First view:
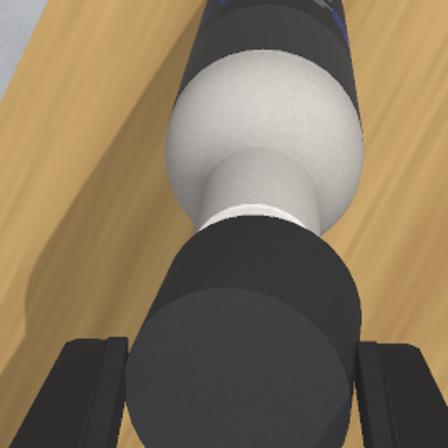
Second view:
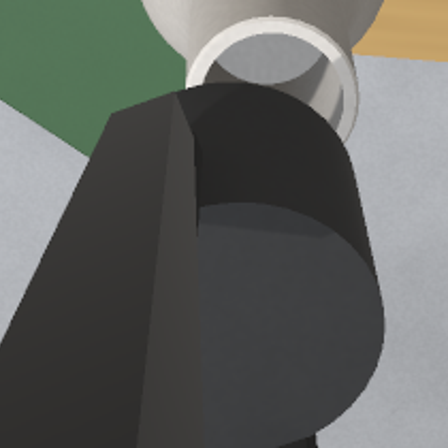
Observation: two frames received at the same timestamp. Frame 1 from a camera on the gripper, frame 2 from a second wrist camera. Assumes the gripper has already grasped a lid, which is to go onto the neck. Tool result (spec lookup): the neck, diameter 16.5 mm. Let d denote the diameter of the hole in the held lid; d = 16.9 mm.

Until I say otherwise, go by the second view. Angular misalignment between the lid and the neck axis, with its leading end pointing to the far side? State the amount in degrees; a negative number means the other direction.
-6

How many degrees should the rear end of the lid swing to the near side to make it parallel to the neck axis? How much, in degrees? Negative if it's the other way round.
6

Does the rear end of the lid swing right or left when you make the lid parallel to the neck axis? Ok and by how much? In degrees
2 degrees left

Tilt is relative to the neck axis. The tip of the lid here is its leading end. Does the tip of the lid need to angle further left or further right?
Further right

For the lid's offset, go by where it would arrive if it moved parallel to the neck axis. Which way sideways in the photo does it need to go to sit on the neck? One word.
right

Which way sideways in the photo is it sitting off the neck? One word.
left
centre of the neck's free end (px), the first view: [254, 269]
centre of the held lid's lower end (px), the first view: [261, 309]
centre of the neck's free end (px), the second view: [272, 100]
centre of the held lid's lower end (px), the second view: [226, 195]
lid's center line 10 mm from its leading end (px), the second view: [232, 272]
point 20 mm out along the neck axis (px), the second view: [279, 207]
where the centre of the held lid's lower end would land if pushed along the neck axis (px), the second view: [226, 102]
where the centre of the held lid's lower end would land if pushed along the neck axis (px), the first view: [265, 237]

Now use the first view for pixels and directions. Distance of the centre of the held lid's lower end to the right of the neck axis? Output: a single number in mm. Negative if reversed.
1.1

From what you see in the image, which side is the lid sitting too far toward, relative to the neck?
The right
